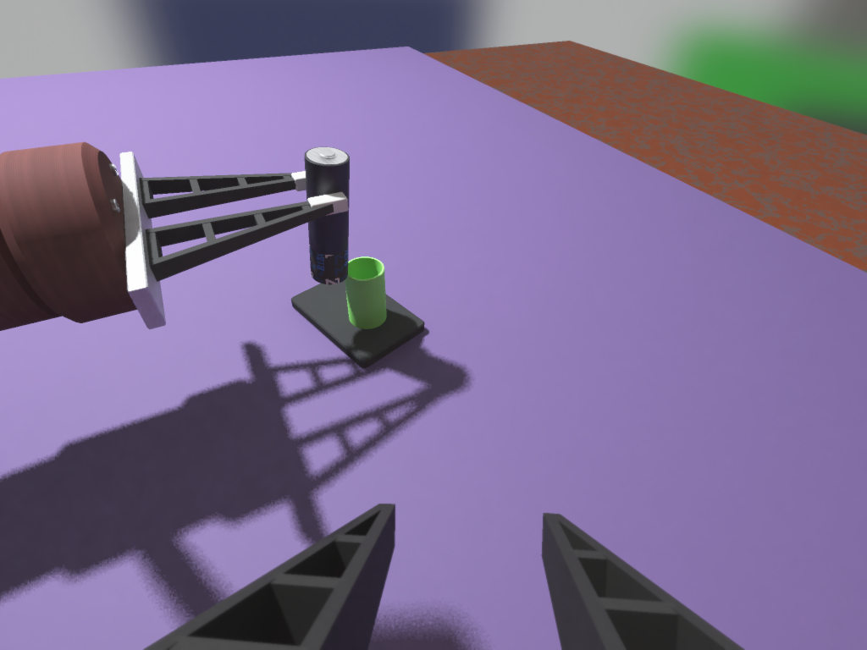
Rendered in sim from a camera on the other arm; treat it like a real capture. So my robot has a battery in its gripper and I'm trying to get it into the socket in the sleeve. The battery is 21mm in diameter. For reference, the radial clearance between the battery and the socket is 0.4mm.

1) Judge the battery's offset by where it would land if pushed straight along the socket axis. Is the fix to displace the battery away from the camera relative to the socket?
Yes
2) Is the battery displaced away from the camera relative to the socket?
No
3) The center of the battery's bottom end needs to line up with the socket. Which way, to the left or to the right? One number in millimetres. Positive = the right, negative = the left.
20
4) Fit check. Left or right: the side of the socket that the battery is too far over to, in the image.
Left
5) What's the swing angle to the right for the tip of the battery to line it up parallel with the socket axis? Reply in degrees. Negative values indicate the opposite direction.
5.6
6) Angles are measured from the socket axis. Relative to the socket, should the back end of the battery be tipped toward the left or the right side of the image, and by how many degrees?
Toward the left side, 5.6 degrees
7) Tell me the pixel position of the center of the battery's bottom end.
[329, 273]
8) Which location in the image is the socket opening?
[364, 268]
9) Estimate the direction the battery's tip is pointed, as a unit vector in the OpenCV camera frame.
[-0.14, 0.72, 0.68]
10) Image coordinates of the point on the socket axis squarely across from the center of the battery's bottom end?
[363, 265]
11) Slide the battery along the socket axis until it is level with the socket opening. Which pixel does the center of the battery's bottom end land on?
[330, 276]
